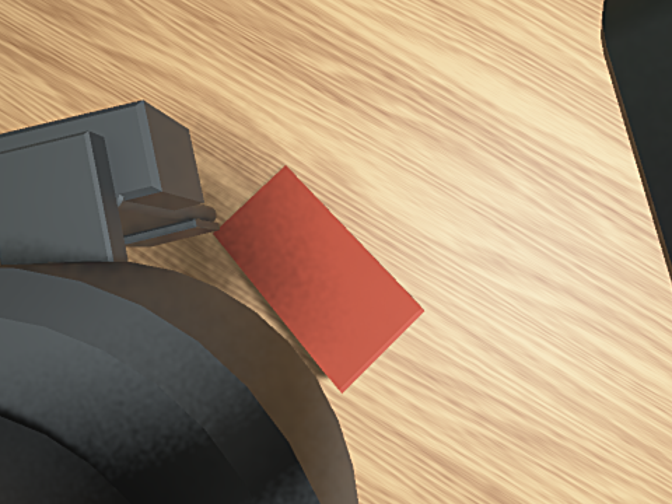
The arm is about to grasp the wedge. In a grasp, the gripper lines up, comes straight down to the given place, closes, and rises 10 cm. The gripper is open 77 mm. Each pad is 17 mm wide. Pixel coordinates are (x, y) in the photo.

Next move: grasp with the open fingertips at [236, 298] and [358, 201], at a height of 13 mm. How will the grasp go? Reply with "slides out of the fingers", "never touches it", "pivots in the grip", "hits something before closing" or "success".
success
